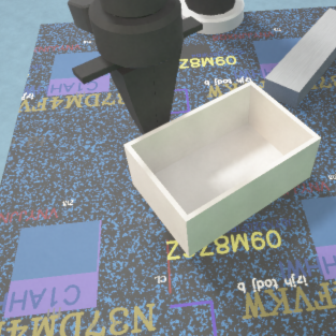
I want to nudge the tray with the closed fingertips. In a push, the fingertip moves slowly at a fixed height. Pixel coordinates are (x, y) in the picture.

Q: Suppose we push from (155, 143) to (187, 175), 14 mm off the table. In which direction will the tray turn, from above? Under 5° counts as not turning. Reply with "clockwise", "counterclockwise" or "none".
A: counterclockwise
